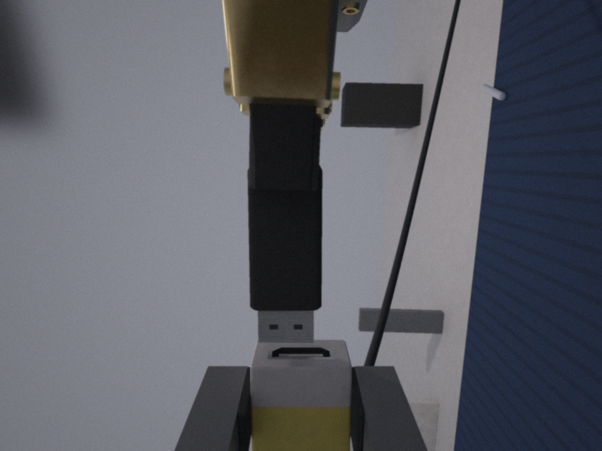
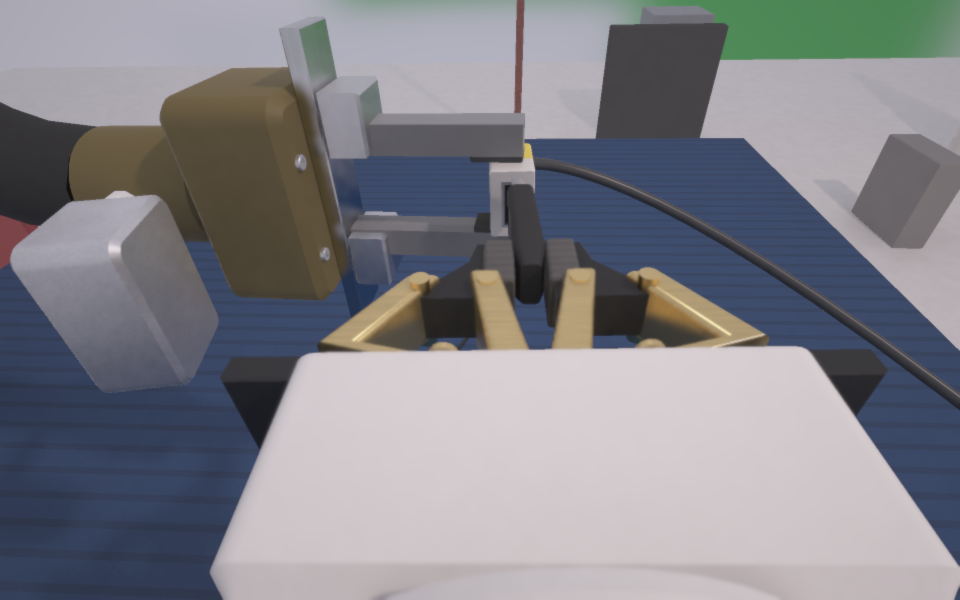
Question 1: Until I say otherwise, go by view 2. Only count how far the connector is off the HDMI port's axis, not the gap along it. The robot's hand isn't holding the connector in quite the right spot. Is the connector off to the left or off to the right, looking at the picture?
It's off to the right.
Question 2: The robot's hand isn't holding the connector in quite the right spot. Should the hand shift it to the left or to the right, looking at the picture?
It should shift it to the left.
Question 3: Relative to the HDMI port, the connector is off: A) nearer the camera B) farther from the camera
A
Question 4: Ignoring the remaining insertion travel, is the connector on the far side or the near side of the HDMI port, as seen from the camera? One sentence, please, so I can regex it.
It is on the near side.
